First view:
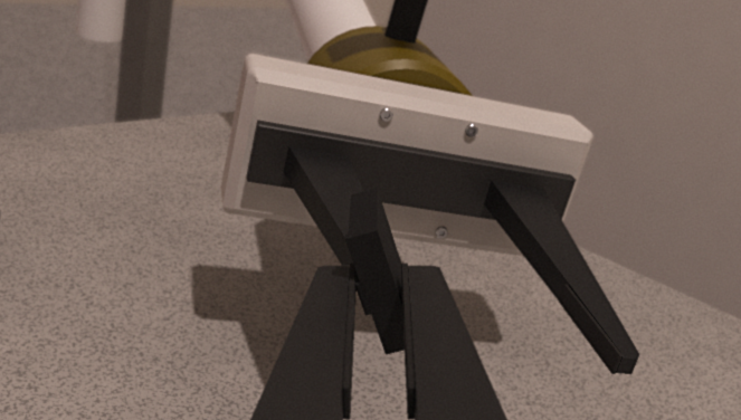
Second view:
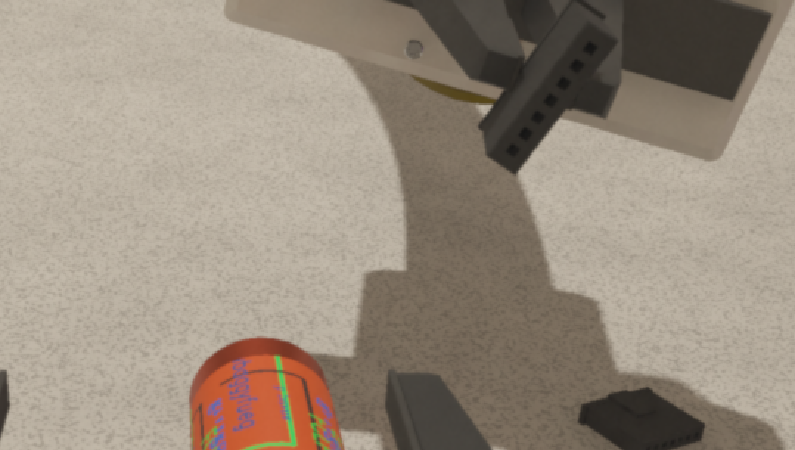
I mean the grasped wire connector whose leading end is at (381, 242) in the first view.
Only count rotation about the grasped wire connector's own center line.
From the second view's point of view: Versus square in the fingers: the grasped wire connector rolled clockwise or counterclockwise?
clockwise

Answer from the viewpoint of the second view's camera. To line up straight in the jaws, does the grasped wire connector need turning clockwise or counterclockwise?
counterclockwise

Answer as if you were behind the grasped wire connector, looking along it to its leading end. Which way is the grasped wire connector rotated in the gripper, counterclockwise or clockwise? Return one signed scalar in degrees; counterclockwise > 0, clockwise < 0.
17

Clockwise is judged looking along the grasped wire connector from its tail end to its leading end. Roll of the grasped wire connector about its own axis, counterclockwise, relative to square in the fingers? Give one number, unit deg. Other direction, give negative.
17
